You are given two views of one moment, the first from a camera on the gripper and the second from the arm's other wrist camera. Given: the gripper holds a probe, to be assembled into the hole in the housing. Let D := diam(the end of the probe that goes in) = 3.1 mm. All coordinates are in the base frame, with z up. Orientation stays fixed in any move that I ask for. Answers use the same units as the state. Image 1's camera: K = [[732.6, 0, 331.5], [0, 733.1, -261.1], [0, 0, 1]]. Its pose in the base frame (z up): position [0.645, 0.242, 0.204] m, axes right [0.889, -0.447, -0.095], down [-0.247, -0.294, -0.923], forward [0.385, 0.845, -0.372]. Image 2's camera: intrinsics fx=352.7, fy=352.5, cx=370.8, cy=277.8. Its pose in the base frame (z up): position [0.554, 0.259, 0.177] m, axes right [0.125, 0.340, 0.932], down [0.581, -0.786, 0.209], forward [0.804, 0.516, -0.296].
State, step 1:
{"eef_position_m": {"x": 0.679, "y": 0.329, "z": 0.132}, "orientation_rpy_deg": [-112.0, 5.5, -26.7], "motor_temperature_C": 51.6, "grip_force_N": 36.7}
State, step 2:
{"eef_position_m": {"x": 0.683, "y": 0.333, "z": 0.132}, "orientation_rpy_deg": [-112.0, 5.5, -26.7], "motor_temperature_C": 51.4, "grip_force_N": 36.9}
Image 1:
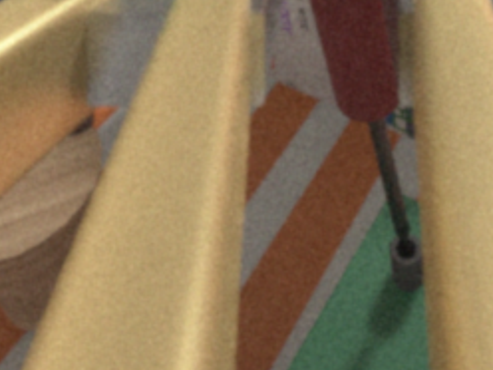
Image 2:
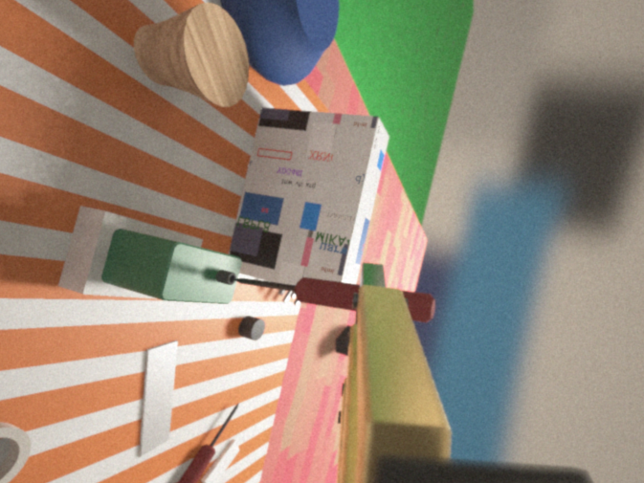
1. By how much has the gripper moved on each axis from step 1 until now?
{"x": 0.004, "y": 0.004, "z": 0.000}
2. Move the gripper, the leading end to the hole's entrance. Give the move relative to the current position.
{"x": 0.000, "y": 0.000, "z": -0.001}
